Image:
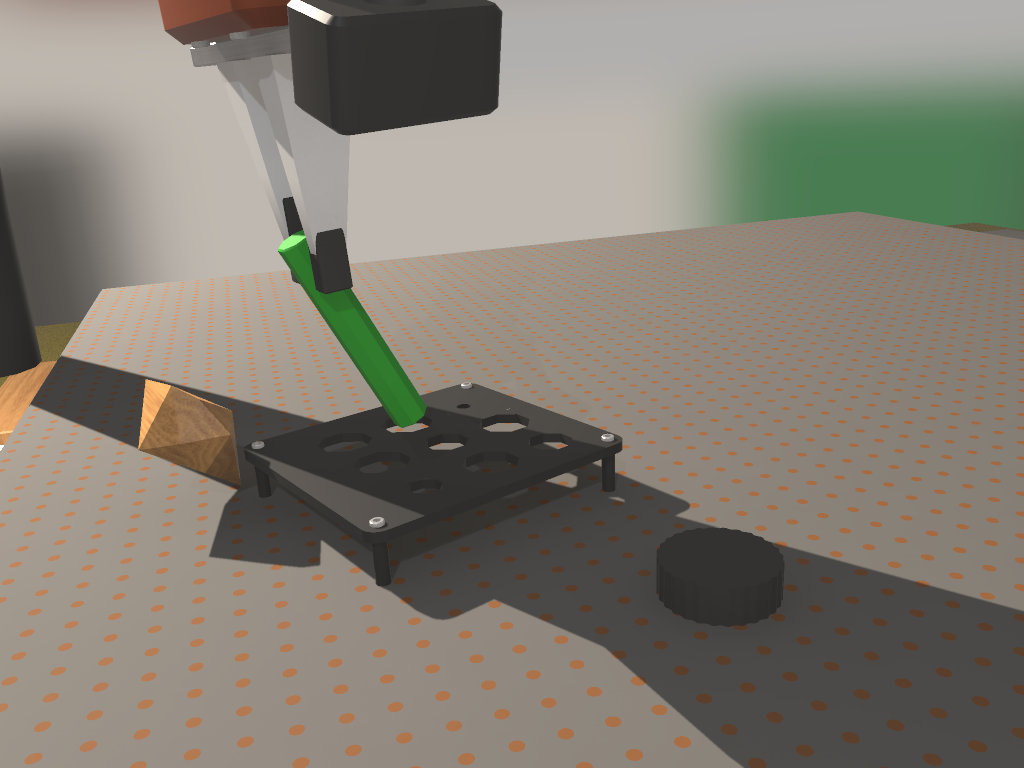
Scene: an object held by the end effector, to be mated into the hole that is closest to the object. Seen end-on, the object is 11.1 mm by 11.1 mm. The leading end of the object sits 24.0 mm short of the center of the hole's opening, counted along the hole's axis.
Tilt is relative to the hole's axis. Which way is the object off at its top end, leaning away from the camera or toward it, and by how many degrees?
Toward the camera, 12°

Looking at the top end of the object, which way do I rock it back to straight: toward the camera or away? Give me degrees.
Away from the camera, 12°

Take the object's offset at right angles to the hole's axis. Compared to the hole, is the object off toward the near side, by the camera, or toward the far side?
Toward the far side, 2.4 mm.

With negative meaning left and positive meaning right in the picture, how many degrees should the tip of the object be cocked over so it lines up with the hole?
-24°

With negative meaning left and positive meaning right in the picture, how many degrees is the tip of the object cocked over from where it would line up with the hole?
24°

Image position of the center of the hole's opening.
(424, 485)

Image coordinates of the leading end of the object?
(411, 416)

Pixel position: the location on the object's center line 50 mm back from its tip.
(331, 294)

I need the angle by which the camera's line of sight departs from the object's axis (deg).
61°

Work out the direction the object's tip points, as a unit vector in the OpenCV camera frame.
[0.43, 0.75, 0.51]

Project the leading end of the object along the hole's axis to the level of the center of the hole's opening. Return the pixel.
(417, 483)

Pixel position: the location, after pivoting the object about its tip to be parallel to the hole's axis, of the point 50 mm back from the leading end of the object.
(397, 265)
